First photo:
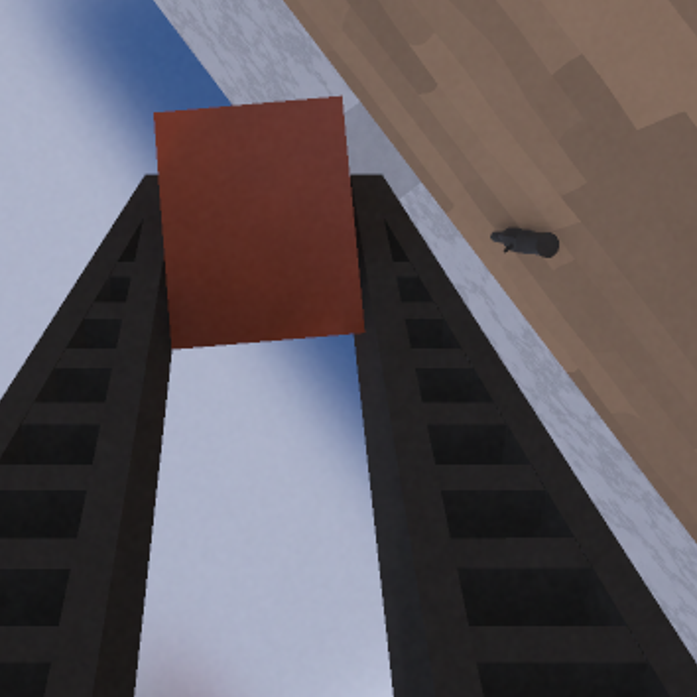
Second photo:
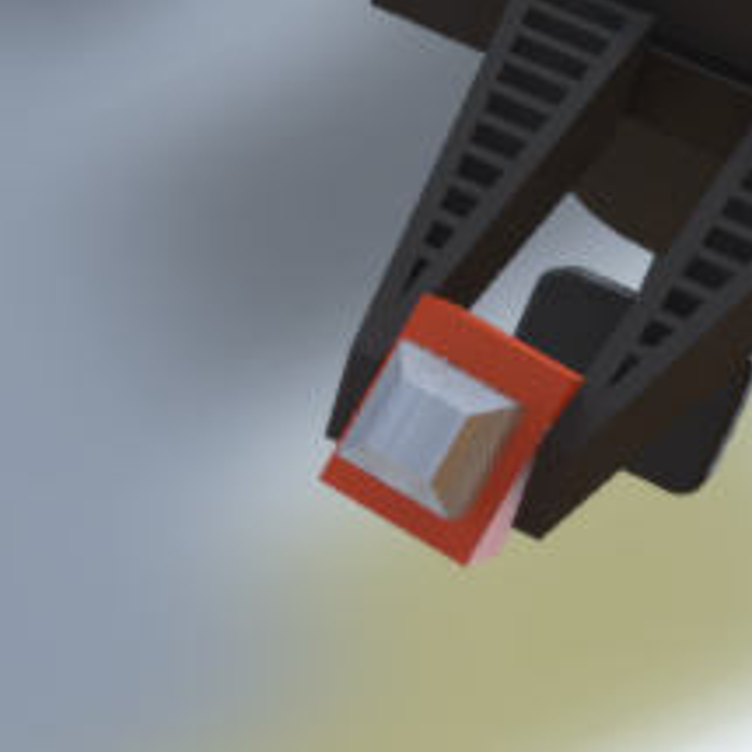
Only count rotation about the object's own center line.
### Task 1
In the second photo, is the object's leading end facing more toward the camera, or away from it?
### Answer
Toward
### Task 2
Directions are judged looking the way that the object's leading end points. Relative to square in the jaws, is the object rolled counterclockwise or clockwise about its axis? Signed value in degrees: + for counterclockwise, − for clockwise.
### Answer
+5
